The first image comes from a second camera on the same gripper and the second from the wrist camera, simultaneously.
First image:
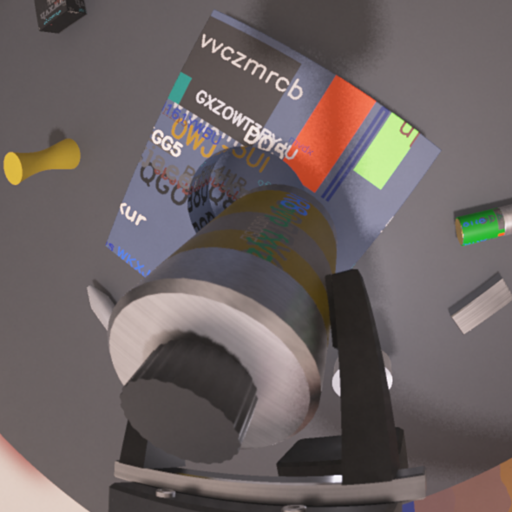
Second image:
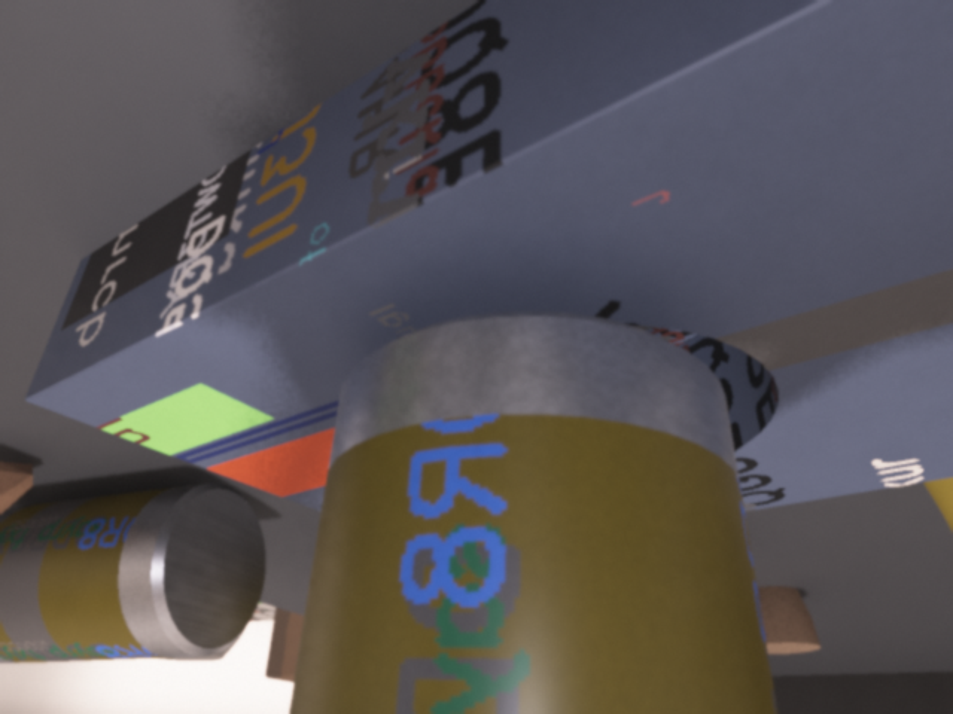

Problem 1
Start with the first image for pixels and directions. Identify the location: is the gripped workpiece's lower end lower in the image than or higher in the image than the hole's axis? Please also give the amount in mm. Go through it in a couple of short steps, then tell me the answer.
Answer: Leading end at (278, 240), hole at (245, 209)
Gap along the axis ≈ 5.5 mm
Pushed straight in, it lands at (281, 235)
Its miss has a component of 21.9 px down in the image
Scale that way ≈ 2.15 px/mm
Offset = 21.9 / 2.15 = 10.2 mm
So: Lower, 10.2 mm

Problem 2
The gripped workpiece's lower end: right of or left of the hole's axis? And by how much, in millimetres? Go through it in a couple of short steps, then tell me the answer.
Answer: Leading end at (278, 240), hole at (245, 209)
Gap along the axis ≈ 5.5 mm
Pushed straight in, it lands at (281, 235)
Its miss has a component of 37.1 px right
Scale that way ≈ 2.23 px/mm
Offset = 37.1 / 2.23 = 16.6 mm
So: Right, 16.6 mm

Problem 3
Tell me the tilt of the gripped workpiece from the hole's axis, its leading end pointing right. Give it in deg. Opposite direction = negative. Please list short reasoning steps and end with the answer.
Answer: Leading end at (278, 240)
50 mm back along its center line: (247, 300)
If it were straight, that would be at (244, 303)
The difference has a component of 3.1 px right
At about 3.31 px/mm, that's 3.1 / 3.31 = 0.9 mm
Its rear end leans asin(0.9 / 50) = 1° that way, so its leading end points left
So: -1

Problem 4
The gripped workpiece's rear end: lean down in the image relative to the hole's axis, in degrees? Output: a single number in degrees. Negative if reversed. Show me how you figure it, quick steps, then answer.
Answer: Leading end at (278, 240)
50 mm back along its center line: (247, 300)
If it were straight, that would be at (244, 303)
The difference has a component of 2.5 px up in the image
At about 2.82 px/mm, that's 2.5 / 2.82 = 0.9 mm
Its rear end leans asin(0.9 / 50) = 1° that way, so its leading end points down in the image
So: -1
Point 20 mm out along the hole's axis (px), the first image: (230, 225)
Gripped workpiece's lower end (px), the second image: (528, 407)
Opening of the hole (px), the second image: (588, 423)
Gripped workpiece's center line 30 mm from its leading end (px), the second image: (527, 650)
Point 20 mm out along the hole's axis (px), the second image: (598, 550)
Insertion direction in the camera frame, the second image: [0.02, -0.86, 0.52]
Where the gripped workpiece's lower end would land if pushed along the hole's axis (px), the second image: (527, 371)
